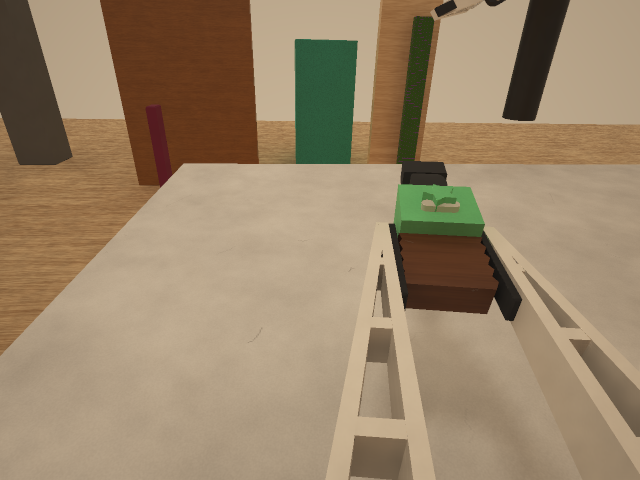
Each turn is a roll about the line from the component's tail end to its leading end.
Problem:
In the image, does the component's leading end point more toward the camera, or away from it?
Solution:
Away

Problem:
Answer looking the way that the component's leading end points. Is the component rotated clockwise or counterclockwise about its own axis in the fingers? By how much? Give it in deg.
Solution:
1.3° counterclockwise

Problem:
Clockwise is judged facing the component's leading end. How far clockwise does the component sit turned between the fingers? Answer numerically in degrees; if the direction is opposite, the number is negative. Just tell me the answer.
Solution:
1.3
